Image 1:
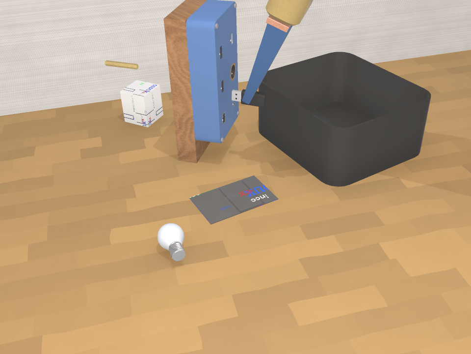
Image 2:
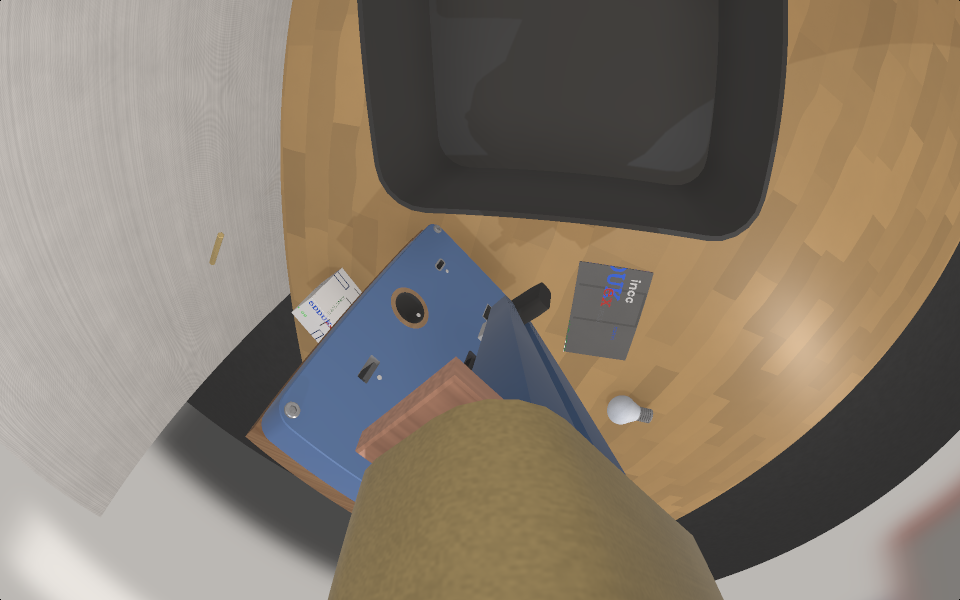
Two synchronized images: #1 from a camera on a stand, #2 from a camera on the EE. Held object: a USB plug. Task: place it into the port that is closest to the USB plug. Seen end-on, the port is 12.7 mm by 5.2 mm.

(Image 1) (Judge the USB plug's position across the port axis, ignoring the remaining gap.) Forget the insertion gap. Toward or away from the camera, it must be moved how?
Toward the camera
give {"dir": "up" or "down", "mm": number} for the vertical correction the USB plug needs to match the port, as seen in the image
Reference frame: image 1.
{"dir": "up", "mm": 9}
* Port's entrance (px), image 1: (222, 86)
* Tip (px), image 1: (232, 95)
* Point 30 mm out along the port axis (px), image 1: (247, 89)
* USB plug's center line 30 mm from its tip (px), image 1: (256, 98)
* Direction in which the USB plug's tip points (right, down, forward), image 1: [-0.96, -0.19, 0.23]
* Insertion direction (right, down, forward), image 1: [-0.96, -0.15, 0.25]
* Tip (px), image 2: (482, 333)
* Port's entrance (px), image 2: (470, 363)
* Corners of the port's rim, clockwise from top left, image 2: (470, 351), (476, 357), (470, 375), (462, 368)
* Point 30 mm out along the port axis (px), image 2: (514, 339)
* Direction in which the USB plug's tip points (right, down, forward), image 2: [-0.70, 0.48, 0.52]
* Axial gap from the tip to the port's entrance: 10 mm
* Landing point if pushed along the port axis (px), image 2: (470, 340)
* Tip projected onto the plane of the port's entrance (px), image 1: (224, 94)
